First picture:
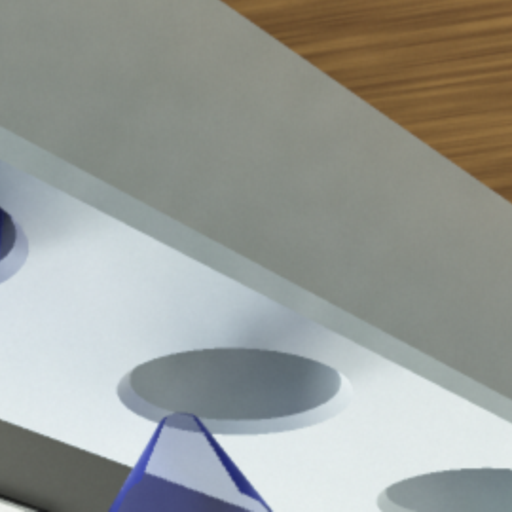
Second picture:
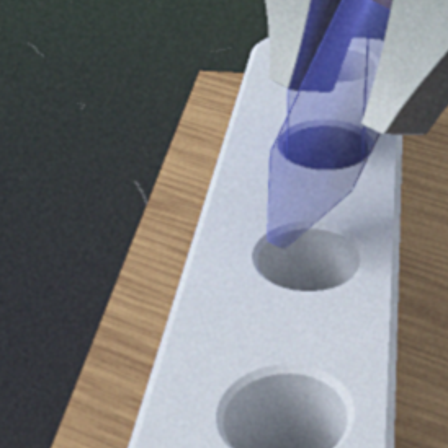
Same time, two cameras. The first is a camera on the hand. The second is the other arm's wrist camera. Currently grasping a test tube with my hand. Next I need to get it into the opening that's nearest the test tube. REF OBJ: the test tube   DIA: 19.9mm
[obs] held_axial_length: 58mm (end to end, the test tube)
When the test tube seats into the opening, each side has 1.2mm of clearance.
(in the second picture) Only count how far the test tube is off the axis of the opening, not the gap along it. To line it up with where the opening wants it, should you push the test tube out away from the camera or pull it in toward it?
Pull in
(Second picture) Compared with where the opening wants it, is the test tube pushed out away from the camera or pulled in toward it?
Pushed out
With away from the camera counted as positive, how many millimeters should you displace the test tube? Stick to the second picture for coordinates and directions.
-1.3 mm
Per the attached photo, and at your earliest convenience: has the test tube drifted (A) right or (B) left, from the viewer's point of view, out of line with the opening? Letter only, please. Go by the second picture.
B
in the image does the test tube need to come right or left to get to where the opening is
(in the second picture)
right
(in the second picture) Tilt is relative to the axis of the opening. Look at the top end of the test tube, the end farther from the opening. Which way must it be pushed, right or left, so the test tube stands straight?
Left
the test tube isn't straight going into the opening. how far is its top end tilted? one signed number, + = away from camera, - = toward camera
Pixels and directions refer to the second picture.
+15.7°
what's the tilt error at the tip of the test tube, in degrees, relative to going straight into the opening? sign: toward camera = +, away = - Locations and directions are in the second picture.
+15.7°
